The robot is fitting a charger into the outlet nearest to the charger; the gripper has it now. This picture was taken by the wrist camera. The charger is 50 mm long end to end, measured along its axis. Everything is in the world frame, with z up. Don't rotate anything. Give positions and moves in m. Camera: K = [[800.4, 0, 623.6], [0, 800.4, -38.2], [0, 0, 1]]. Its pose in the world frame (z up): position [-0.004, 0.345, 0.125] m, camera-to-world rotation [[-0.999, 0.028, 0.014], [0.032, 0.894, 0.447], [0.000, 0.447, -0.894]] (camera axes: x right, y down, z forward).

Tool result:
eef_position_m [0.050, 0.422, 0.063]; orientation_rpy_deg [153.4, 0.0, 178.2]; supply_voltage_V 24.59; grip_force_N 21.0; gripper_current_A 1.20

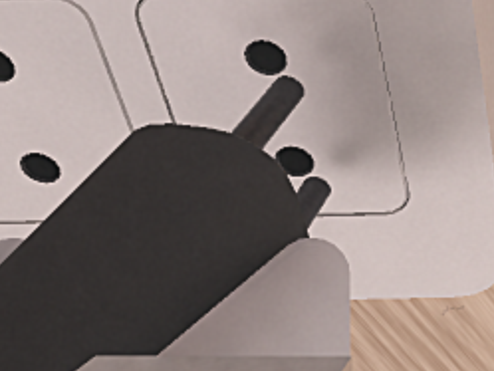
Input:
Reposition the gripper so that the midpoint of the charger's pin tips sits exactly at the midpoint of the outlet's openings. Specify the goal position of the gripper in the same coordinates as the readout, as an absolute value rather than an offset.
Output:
[0.055, 0.421, 0.059]
